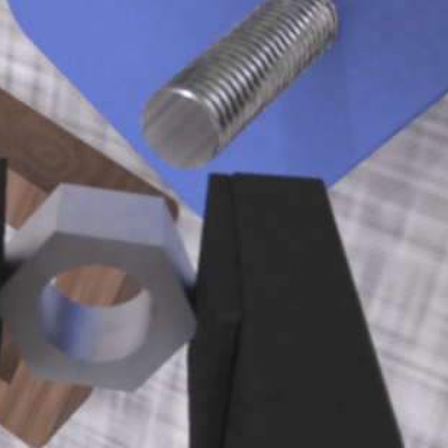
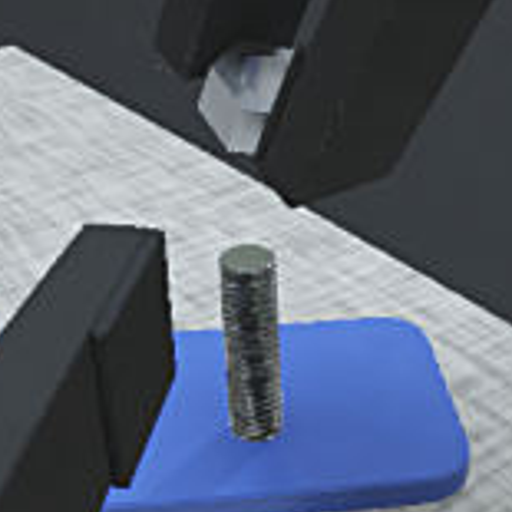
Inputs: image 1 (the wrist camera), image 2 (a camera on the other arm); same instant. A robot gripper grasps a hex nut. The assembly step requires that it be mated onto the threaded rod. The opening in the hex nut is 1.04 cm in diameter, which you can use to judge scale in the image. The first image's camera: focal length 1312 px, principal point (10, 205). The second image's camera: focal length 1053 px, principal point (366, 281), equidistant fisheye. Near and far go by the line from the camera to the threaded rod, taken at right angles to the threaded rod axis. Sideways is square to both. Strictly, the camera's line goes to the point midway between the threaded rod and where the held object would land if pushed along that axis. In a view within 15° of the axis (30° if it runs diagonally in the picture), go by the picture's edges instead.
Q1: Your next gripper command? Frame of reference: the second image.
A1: Tilt the hex nut's tail end 17° to the left and 21° away from the viewer, pivoting on its leading end. Move the hex nut 2.3 mm to the left and 4.2 mm away from the viewer. Then slide it straight on.
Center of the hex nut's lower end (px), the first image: (99, 262)
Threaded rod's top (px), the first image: (178, 130)
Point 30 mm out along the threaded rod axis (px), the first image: (32, 261)
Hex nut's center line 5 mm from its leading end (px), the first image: (97, 292)
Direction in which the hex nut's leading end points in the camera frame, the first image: [0.10, -0.51, 0.86]
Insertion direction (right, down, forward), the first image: [0.54, -0.44, 0.71]
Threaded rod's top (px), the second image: (247, 256)
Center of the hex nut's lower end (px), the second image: (256, 120)
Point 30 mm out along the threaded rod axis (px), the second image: (239, 85)
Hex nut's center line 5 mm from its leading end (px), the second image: (265, 95)
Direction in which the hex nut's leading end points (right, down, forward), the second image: [-0.34, 0.62, 0.71]
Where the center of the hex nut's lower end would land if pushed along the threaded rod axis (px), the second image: (261, 268)
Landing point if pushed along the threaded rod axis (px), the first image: (217, 148)
